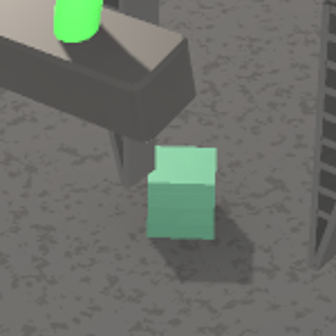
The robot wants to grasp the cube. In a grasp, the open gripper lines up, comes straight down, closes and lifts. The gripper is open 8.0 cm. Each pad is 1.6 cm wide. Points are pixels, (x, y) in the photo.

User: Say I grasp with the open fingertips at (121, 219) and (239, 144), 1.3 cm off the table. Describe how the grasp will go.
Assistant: It's held firmly, and lifts cleanly.
